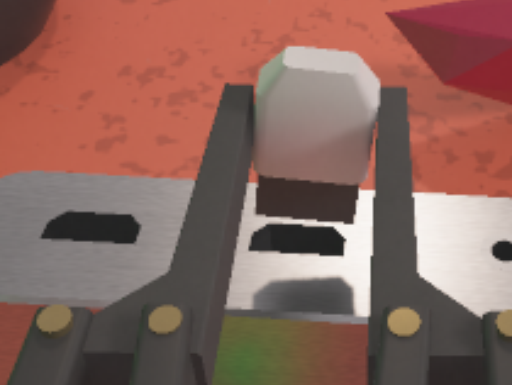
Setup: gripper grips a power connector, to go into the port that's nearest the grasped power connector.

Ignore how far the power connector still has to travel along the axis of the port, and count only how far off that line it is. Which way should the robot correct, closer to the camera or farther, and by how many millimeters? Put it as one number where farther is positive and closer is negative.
+2.8 mm
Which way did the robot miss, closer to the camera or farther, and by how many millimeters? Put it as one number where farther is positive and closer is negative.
-2.8 mm
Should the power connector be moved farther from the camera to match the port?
Yes
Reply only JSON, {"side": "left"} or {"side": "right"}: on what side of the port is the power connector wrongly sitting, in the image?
{"side": "right"}
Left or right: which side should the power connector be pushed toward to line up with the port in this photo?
left
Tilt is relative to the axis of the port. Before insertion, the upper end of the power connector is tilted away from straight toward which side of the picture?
Right
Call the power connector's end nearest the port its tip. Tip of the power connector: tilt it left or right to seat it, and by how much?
Right by 7°
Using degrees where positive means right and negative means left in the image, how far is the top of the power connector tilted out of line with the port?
7°
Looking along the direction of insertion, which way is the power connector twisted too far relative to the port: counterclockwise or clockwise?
counterclockwise
